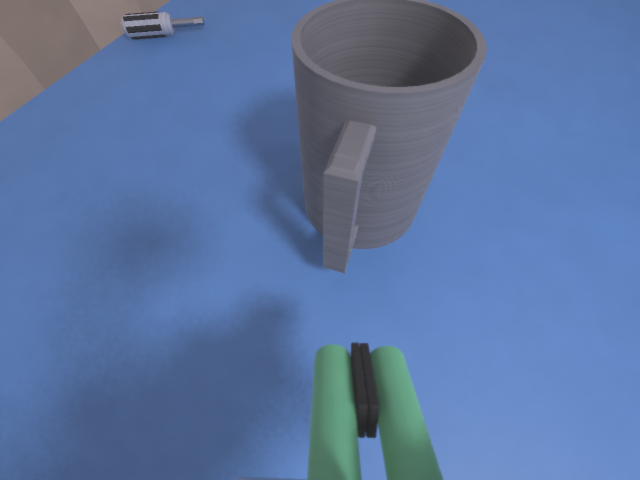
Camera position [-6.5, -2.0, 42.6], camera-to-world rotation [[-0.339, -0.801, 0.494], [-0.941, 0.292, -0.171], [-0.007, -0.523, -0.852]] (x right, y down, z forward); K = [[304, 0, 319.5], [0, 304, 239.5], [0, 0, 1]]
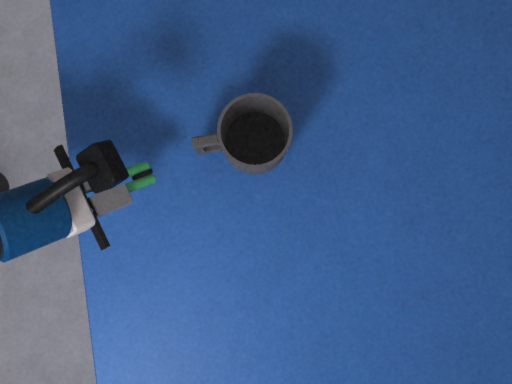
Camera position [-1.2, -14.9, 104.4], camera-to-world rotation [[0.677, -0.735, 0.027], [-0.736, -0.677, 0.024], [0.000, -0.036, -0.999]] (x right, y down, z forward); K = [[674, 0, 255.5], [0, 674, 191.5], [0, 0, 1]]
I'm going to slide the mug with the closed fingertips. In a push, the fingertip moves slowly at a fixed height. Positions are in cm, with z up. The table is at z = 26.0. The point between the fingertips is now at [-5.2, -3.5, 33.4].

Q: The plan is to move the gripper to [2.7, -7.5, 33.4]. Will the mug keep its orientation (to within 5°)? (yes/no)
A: yes

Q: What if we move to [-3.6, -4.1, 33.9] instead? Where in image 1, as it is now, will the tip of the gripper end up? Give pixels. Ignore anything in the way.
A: [356, 292]

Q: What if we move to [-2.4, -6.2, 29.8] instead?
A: [380, 287]
